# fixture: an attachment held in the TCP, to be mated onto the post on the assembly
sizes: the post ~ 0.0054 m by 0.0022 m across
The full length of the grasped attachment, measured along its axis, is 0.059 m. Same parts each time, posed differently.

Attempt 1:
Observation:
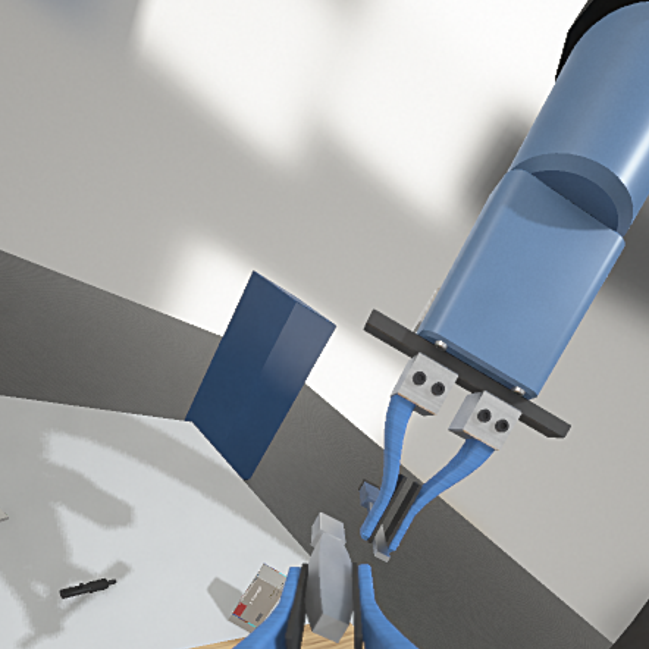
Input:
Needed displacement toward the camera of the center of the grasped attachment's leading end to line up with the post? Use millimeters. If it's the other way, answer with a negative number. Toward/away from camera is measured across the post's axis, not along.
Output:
-14.2
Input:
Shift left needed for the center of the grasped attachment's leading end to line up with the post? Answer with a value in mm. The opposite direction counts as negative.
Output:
-19.1
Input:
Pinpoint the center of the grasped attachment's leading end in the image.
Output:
[327, 524]
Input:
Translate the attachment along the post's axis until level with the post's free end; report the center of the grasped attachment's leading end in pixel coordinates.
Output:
[328, 523]

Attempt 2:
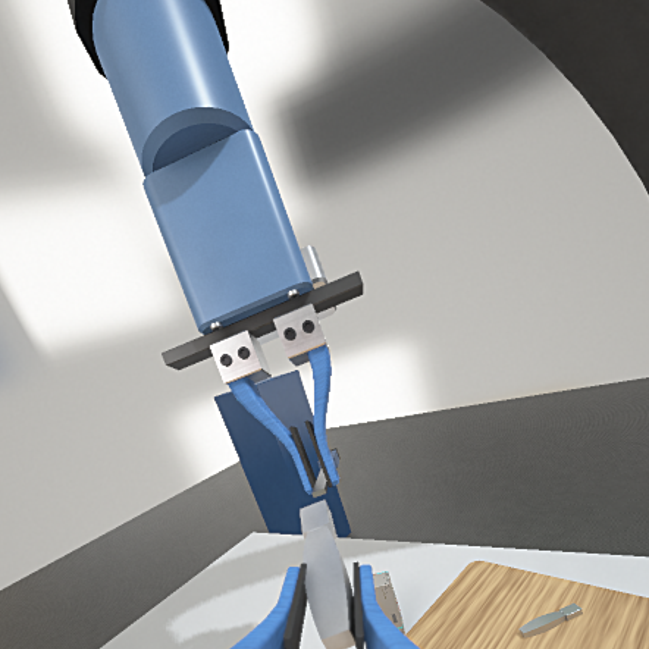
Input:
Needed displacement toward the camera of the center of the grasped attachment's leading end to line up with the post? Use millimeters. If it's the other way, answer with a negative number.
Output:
1.5
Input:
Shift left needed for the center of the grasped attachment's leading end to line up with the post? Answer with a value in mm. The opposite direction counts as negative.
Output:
0.7
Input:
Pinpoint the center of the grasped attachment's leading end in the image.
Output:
[315, 511]
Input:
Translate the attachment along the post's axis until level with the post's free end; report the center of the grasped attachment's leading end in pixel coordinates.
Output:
[319, 497]

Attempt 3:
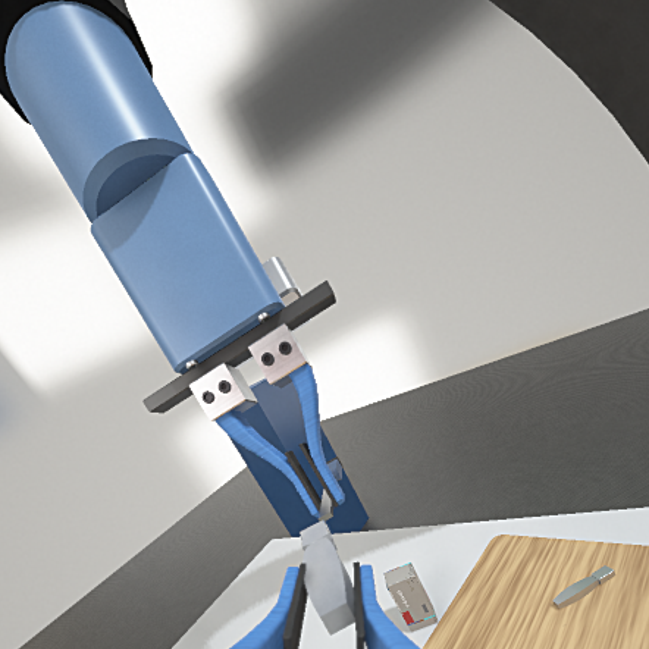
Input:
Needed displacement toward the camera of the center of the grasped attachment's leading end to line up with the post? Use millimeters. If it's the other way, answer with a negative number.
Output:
2.1
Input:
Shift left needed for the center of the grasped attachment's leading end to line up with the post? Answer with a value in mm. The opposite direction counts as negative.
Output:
-2.6
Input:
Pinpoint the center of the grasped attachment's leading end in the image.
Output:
[315, 533]
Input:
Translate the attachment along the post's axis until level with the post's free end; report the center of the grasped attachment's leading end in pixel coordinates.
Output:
[318, 521]

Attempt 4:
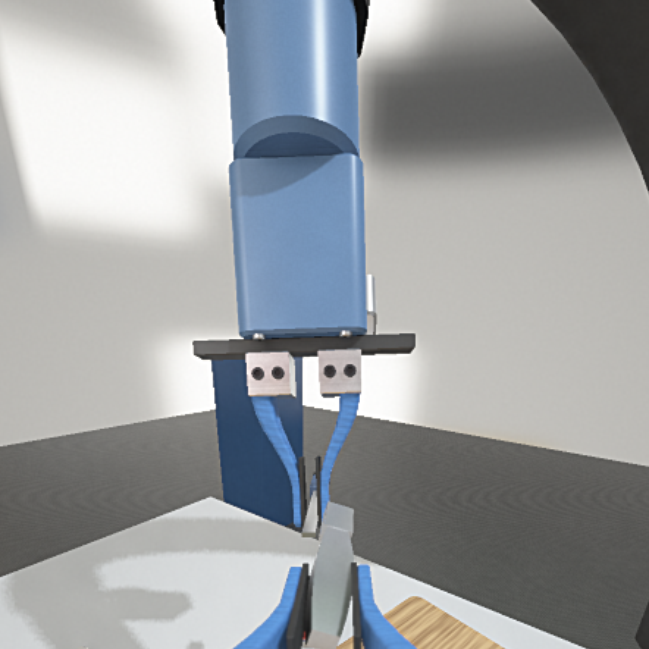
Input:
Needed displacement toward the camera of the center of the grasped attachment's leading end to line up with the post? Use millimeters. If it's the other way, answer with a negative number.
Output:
-16.0
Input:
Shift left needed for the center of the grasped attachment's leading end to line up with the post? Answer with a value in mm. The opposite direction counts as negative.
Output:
9.7
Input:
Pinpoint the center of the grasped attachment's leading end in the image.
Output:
[338, 512]
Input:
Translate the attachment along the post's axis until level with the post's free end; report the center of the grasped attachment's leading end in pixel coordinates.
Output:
[338, 500]

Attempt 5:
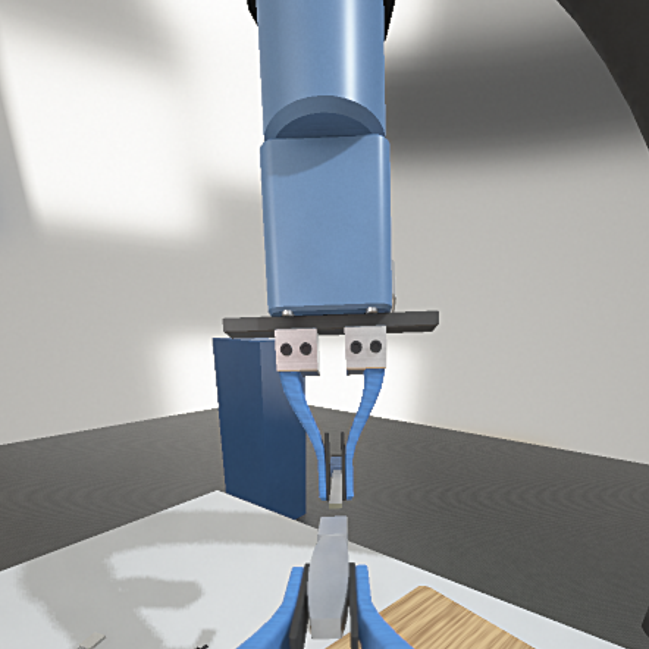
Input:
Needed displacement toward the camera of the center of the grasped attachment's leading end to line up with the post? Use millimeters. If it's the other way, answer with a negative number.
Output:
0.0
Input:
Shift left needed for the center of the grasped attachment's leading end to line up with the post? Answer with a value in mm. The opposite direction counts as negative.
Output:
0.0
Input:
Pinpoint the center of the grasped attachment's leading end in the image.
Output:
[334, 524]
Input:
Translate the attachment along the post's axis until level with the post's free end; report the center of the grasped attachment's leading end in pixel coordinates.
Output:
[335, 505]

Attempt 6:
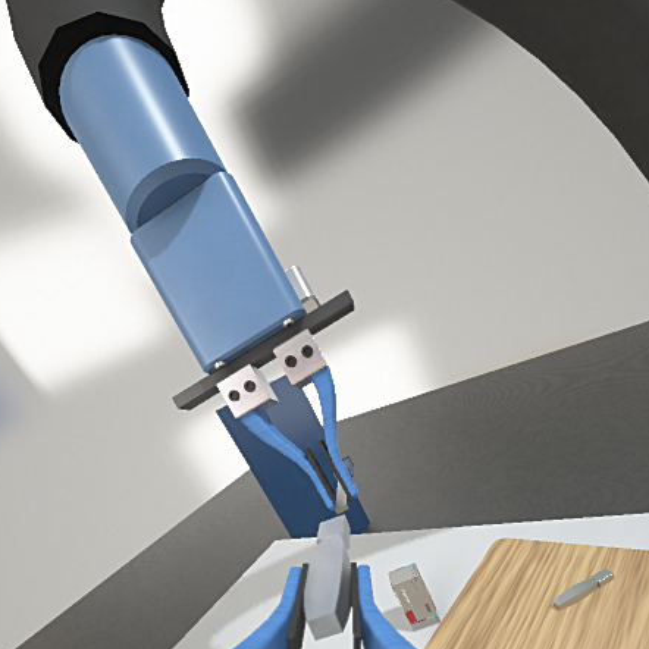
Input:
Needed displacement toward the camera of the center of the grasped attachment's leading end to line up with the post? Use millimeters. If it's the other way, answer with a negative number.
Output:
-0.9
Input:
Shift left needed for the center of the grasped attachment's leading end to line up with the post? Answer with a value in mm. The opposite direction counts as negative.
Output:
-2.0
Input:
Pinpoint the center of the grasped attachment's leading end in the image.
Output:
[335, 526]
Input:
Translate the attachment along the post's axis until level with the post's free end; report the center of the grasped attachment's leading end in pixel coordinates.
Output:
[337, 507]

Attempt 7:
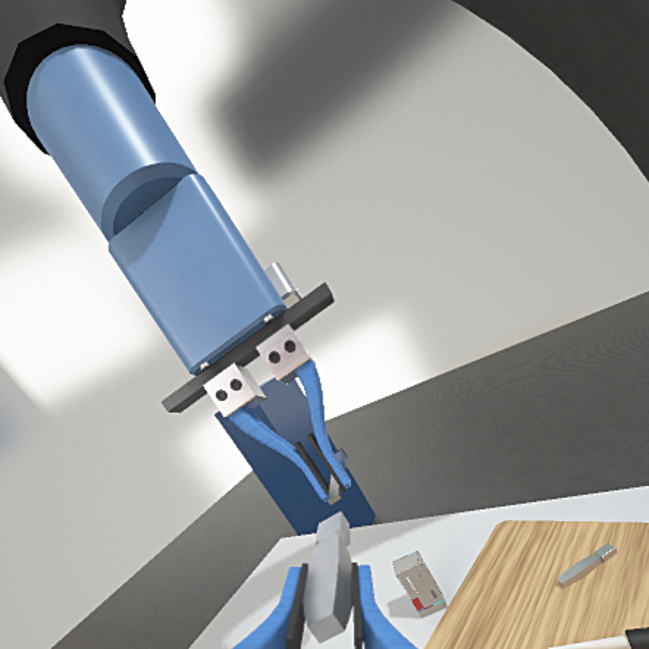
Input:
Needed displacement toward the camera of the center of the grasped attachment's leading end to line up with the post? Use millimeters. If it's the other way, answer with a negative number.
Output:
1.0
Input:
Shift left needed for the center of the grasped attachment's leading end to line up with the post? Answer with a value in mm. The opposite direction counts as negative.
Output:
0.7
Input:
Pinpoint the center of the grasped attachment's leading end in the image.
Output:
[334, 524]
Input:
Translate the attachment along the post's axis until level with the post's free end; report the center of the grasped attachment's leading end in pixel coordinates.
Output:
[335, 502]

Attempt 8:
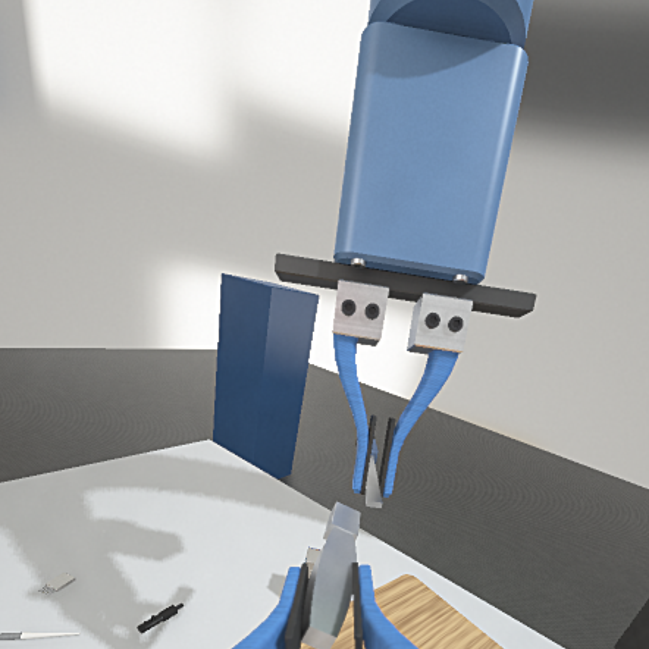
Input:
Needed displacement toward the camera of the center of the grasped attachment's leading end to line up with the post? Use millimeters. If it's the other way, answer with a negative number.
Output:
2.7
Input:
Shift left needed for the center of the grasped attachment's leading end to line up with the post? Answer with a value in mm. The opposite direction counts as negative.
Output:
-10.4
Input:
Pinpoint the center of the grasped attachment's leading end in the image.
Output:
[345, 513]
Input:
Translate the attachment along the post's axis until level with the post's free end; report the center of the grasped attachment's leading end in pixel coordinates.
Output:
[345, 513]
